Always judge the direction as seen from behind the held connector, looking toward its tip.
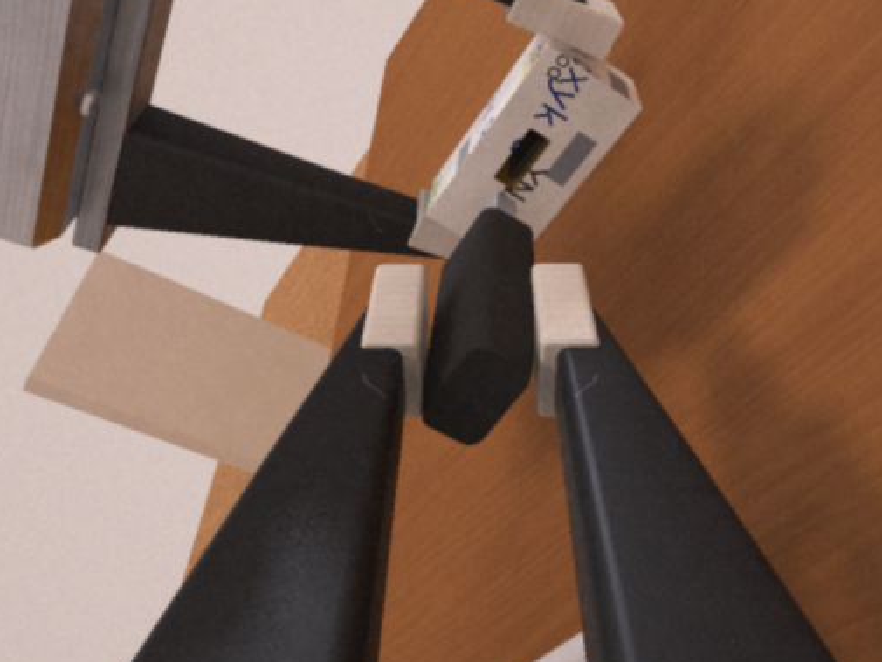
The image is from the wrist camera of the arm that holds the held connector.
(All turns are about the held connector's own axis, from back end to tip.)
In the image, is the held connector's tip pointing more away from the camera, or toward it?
away
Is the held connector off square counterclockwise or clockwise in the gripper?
clockwise
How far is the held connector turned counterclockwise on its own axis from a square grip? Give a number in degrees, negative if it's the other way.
-32
